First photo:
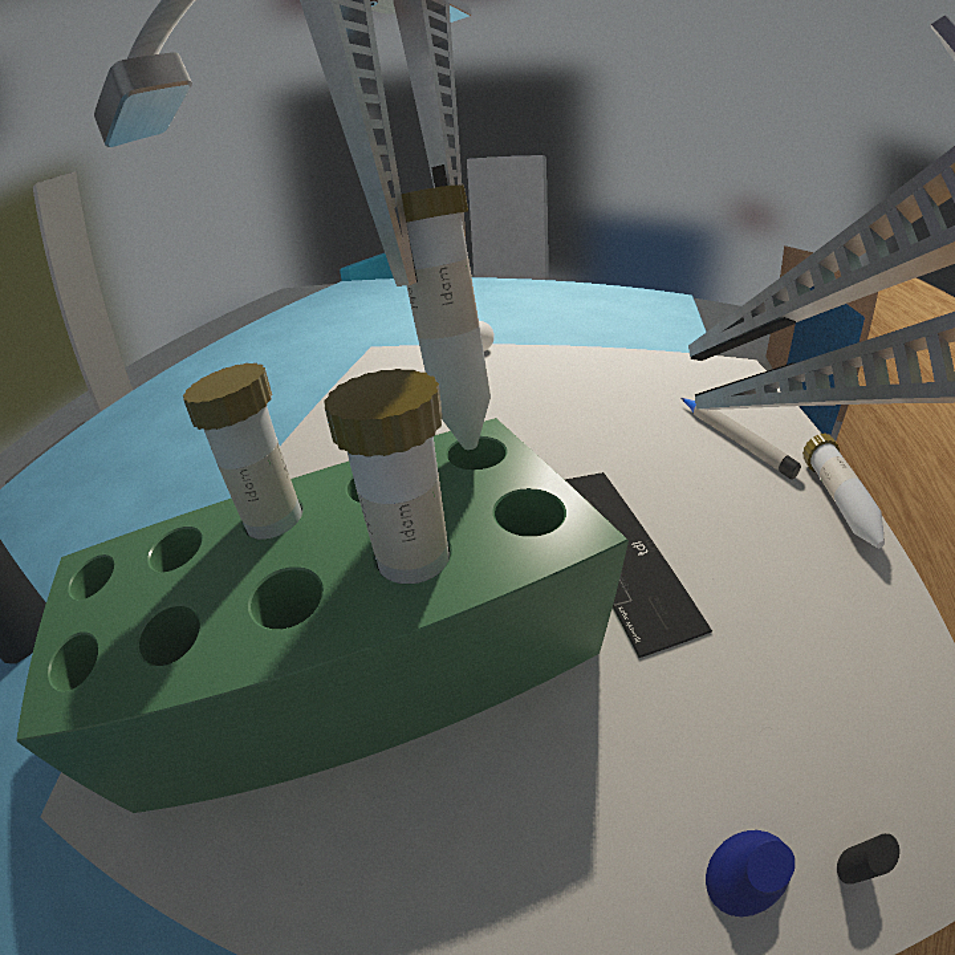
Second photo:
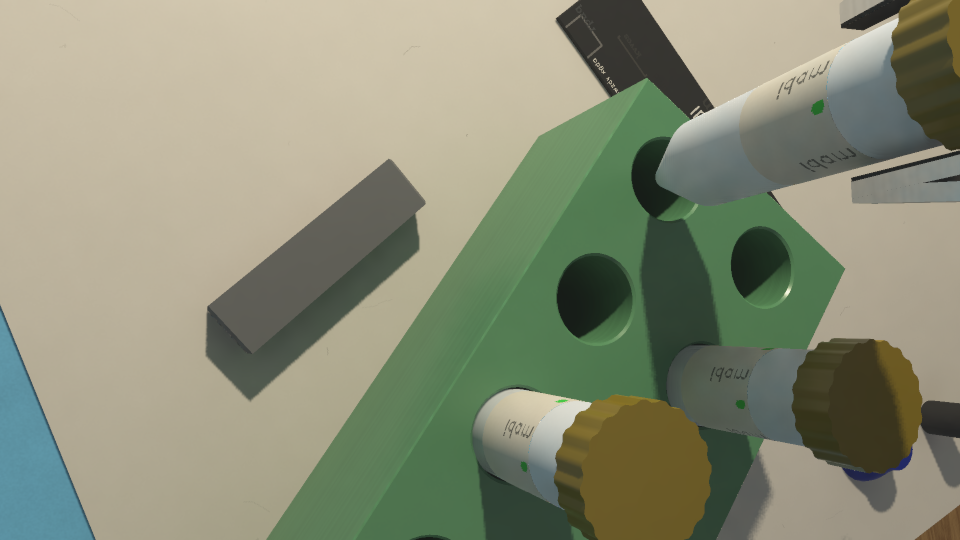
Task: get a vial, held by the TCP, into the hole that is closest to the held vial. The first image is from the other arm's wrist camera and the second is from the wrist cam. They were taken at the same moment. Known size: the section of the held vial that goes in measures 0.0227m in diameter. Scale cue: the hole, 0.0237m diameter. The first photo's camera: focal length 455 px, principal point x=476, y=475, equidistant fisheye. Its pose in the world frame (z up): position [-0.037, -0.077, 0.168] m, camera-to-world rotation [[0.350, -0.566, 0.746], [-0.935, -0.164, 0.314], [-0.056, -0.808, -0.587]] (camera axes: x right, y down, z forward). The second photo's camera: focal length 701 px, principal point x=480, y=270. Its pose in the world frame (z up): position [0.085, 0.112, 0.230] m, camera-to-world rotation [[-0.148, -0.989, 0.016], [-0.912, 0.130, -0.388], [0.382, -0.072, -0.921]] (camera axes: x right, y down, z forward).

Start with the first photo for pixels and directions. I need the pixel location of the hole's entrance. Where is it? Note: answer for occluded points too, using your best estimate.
x=476, y=451
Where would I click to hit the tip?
x=470, y=446
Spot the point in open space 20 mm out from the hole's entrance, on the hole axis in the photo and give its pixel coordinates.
x=473, y=408
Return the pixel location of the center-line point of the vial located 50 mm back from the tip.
x=447, y=326
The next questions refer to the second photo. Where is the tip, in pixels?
x=664, y=177
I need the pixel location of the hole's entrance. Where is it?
x=667, y=179
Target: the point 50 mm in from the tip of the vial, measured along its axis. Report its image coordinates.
x=787, y=131
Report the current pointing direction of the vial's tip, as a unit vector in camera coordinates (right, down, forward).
[-0.27, 0.07, 0.96]
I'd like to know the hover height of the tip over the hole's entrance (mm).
2.0 mm
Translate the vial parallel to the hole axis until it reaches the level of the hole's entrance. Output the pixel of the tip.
x=660, y=179
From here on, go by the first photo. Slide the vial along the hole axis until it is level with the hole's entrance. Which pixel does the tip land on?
x=470, y=450
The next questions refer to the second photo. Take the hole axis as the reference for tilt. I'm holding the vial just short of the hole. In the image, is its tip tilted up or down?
Down
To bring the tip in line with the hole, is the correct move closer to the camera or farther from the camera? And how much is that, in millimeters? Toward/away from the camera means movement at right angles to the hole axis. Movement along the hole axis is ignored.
Farther, 2.6 mm
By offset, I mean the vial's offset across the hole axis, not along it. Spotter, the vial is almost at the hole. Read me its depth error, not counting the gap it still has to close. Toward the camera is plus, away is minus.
+2.6 mm
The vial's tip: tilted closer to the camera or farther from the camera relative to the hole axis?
Farther
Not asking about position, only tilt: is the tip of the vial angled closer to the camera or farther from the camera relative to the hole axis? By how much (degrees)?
Farther, 6°
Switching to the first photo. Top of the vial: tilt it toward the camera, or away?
Toward
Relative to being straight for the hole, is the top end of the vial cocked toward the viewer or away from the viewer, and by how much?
Away from the viewer, 3°
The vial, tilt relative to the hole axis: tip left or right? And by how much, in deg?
Right, 6°
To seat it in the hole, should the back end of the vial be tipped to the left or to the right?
right
